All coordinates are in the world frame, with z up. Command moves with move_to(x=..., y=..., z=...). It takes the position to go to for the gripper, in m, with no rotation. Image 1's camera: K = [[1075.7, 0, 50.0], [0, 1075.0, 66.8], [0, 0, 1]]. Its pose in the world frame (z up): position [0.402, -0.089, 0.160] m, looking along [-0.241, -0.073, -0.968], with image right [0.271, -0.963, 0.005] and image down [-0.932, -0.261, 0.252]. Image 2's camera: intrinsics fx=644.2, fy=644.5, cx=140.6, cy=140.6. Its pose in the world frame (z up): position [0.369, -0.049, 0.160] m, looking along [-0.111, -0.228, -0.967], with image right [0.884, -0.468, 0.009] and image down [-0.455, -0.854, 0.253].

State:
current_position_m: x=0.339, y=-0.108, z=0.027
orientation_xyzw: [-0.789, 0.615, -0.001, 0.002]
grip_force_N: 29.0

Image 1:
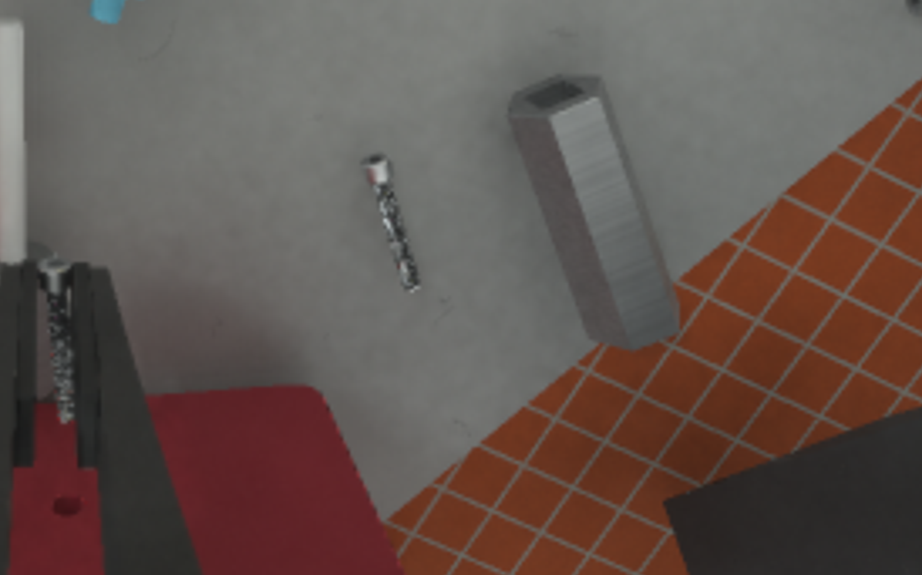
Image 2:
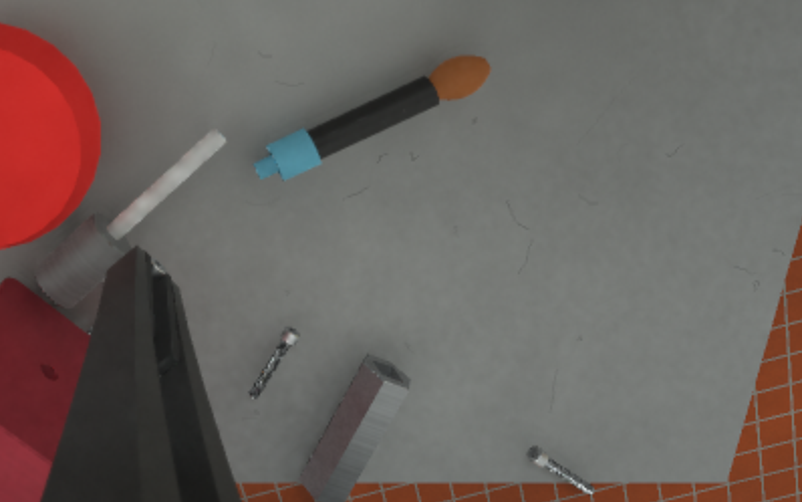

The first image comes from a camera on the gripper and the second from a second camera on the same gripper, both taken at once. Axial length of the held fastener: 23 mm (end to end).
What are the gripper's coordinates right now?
x=0.339, y=-0.108, z=0.027
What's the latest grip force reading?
29.0 N
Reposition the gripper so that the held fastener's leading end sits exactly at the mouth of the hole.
move_to(x=0.326, y=-0.112, z=0.027)
